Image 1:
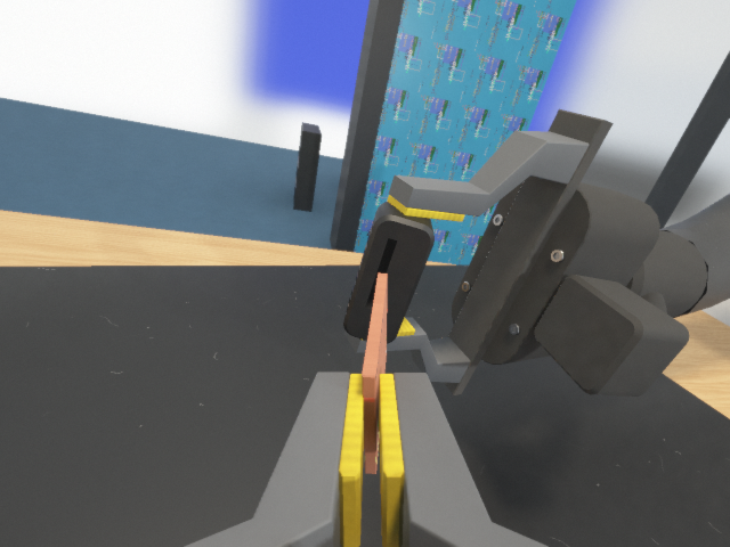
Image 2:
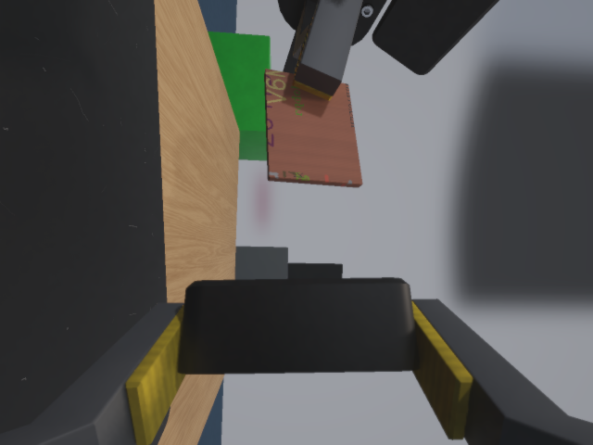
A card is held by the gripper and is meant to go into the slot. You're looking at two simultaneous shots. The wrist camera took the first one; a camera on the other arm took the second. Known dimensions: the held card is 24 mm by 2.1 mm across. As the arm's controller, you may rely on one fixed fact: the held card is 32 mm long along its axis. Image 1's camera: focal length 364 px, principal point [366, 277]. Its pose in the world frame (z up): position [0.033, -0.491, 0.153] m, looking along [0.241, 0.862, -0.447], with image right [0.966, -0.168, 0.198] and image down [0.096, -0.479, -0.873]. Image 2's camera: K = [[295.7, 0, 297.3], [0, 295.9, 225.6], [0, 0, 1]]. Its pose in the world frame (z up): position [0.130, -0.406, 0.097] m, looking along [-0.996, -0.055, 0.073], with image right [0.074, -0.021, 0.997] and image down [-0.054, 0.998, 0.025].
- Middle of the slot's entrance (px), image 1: [380, 275]
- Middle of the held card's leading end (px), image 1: [382, 316]
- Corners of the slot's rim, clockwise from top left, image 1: [388, 238], [397, 240], [373, 310], [364, 307]
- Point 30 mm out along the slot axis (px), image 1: [373, 334]
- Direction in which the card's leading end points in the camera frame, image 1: [0.10, -0.49, 0.86]
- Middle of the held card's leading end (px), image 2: [316, 183]
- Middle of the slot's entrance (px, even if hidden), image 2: [312, 284]
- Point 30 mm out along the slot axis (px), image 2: [308, 165]
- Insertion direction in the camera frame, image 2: [0.01, 0.95, -0.31]
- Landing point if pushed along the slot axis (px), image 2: [320, 284]
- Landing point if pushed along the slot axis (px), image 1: [386, 272]
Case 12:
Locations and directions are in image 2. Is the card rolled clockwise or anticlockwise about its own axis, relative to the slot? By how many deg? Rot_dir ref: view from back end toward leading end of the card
17 degrees anticlockwise
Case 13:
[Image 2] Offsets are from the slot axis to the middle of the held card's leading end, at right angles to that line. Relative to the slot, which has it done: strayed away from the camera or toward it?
toward
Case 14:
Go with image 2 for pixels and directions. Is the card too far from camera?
No
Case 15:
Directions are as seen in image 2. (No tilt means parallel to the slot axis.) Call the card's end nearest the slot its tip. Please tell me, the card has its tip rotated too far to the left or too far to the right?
Too far to the right.
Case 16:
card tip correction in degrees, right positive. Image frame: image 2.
-3
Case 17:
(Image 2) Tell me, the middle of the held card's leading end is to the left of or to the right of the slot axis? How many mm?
1.8 mm right
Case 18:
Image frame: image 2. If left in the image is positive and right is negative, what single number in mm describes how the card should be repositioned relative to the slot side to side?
+1.8 mm
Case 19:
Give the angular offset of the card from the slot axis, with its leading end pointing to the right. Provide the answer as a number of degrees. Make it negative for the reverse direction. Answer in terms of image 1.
1
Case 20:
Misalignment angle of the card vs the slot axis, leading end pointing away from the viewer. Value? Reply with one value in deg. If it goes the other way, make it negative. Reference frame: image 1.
-3
